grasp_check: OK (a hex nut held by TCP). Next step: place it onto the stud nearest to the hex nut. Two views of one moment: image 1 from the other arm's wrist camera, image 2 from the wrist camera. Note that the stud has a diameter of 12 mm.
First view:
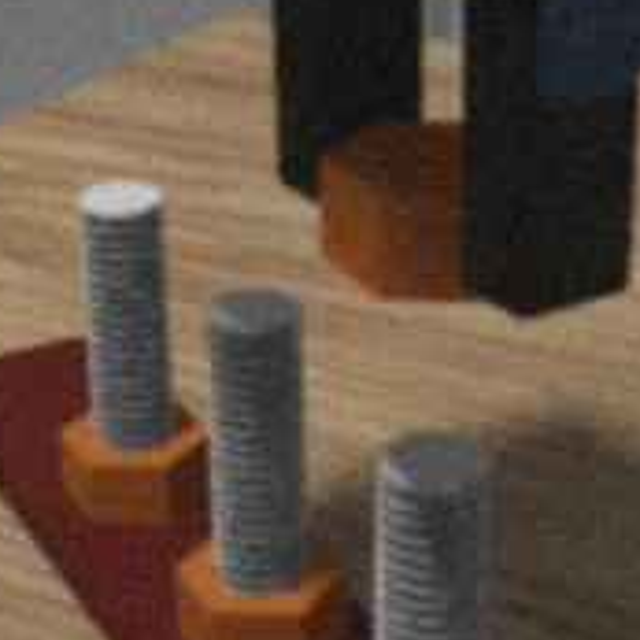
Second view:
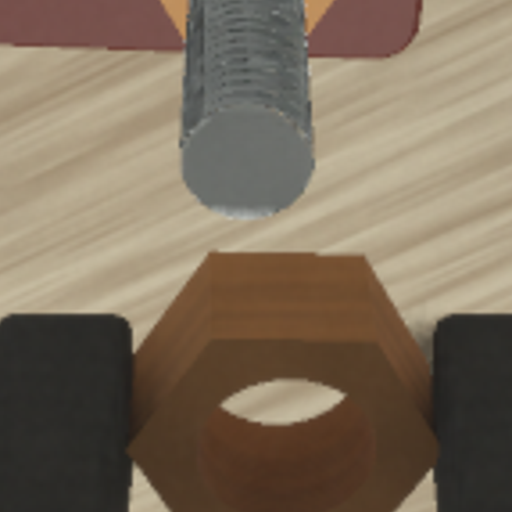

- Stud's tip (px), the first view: [434, 457]
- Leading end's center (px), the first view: [437, 258]
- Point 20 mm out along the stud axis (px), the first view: [437, 278]
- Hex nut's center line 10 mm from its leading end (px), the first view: [440, 160]
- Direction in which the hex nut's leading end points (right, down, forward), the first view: [0.01, 0.90, 0.44]
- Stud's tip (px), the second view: [246, 165]
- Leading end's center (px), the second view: [279, 357]
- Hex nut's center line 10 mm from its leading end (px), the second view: [286, 450]
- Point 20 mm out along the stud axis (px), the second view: [247, 308]
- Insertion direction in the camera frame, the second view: [-0.02, -0.45, 0.89]
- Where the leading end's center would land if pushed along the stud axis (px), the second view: [274, 183]
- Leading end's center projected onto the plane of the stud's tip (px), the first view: [433, 472]
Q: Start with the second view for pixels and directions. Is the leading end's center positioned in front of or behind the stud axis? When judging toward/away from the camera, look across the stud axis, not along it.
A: Behind
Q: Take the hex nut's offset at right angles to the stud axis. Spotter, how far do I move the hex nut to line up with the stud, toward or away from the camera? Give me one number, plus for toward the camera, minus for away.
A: +2 mm
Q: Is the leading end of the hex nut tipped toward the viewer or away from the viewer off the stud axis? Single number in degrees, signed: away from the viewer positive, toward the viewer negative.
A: 0
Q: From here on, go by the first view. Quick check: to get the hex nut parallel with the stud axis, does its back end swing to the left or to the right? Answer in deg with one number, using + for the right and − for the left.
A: -1
